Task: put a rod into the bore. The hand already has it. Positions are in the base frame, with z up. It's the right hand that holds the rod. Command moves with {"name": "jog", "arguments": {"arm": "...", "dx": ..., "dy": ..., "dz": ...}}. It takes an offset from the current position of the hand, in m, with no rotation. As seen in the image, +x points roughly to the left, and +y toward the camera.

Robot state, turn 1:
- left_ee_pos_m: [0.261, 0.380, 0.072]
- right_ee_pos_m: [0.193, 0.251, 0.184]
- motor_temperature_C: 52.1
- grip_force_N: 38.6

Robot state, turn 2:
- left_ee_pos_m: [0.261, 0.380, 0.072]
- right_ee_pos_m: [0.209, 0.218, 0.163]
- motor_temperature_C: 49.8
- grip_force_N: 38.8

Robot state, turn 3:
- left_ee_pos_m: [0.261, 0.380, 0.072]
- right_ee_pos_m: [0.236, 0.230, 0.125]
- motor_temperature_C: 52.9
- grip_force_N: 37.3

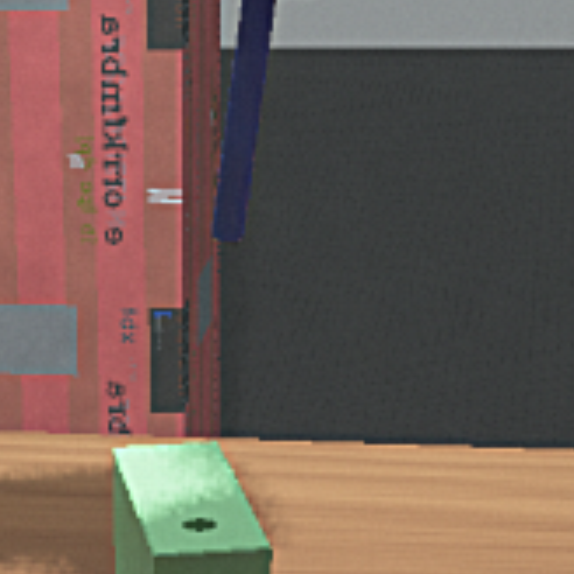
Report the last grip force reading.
37.3 N
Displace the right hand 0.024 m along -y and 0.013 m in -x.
{"name": "jog", "arguments": {"arm": "right", "dx": -0.013, "dy": -0.024, "dz": 0.000}}
